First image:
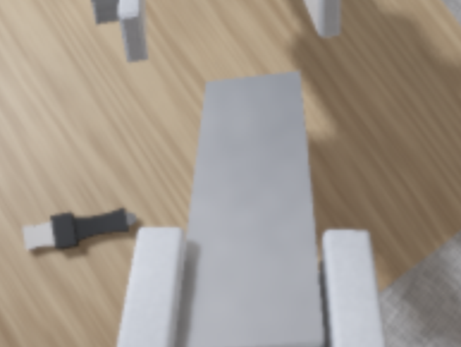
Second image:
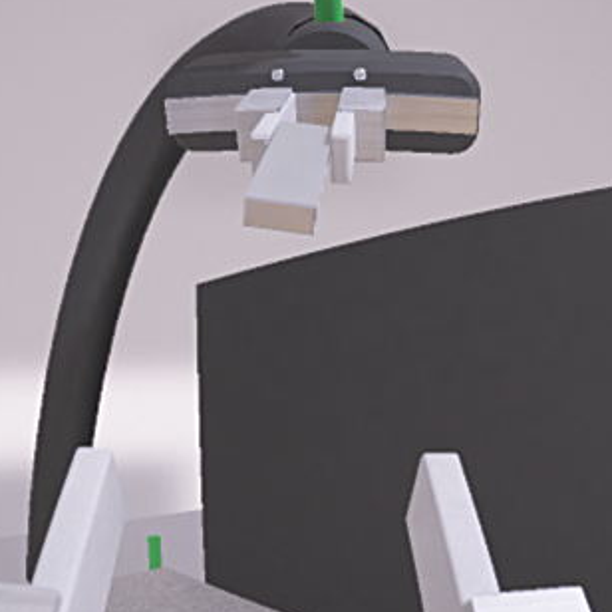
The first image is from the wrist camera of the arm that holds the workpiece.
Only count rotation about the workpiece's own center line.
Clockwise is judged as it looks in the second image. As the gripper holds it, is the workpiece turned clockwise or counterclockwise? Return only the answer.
clockwise
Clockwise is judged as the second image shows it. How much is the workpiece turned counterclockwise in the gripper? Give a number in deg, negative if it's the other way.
-8
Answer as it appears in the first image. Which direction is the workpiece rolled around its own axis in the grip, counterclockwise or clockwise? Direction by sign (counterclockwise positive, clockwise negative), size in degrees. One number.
8
